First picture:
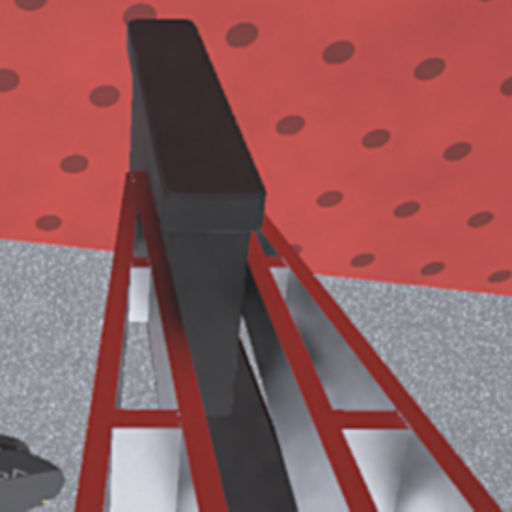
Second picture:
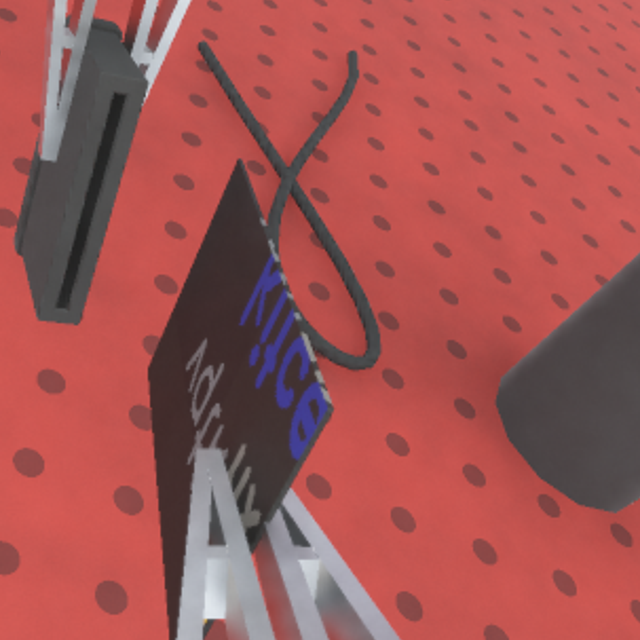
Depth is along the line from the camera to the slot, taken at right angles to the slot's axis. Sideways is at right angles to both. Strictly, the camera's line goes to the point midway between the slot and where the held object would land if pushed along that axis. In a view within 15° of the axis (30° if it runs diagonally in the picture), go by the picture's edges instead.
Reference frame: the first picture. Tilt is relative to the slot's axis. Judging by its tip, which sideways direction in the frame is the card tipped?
Right

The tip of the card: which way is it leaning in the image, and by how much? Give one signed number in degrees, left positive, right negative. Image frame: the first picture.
-10°

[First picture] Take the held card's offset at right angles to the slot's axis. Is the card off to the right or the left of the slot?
It's off to the right.

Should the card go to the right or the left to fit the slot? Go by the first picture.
It should go to the left.
